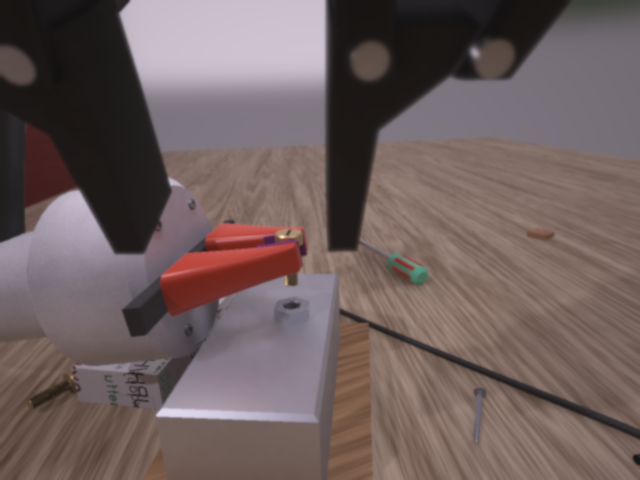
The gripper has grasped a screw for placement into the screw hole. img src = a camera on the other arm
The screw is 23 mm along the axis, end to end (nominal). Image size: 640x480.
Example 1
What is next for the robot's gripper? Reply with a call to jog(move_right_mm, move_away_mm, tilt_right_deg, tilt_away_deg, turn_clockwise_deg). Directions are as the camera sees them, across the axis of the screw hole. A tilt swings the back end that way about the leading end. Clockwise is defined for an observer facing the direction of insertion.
jog(-0.4, 0.1, 0, 0, 0)

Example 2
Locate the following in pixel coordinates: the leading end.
[291, 284]

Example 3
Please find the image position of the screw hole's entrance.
[291, 304]

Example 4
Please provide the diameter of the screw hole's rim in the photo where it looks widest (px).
17 px

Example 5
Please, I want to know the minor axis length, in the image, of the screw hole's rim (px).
7 px

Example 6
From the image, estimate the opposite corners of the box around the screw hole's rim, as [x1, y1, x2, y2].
[283, 301, 300, 308]

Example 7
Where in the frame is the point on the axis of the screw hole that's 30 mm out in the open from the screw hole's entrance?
[287, 238]

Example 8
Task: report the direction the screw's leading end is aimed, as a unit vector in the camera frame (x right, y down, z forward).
[0.03, 0.95, 0.31]

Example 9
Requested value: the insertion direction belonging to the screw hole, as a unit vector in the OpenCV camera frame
[0.03, 0.95, 0.31]

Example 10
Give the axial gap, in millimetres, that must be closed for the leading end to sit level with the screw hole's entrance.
9.8 mm

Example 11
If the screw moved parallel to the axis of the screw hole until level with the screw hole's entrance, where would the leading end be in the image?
[292, 304]

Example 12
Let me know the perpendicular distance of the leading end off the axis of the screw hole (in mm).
0.4 mm
